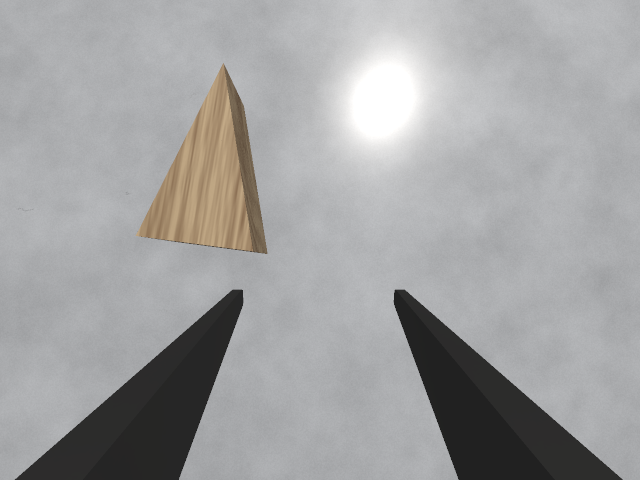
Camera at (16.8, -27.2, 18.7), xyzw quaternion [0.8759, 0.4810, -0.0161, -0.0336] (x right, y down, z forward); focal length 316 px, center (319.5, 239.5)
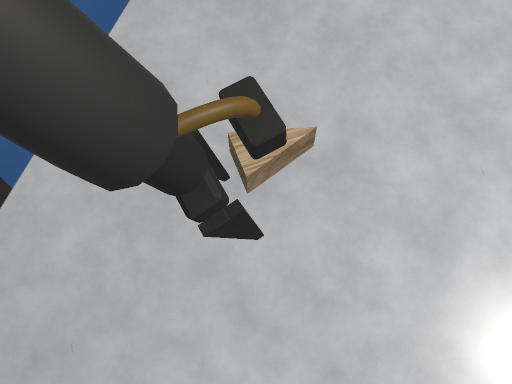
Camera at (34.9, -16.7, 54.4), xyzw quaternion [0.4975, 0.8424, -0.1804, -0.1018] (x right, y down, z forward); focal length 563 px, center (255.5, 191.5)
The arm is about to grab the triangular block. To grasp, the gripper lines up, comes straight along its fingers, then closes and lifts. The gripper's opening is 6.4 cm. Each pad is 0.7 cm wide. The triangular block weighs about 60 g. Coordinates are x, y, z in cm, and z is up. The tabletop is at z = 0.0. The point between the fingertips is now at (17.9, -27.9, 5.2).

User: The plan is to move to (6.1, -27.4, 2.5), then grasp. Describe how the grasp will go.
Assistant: It's held firmly, and lifts cleanly.

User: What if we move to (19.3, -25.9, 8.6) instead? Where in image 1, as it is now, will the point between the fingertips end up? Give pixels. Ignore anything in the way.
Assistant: (396, 307)

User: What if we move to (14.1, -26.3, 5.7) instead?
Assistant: (302, 196)

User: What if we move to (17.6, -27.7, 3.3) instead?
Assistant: (319, 283)

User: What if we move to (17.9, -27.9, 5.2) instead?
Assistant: (318, 295)

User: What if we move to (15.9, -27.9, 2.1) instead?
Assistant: (298, 257)

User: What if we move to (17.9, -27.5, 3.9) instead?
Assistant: (325, 288)

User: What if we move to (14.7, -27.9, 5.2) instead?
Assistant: (278, 231)
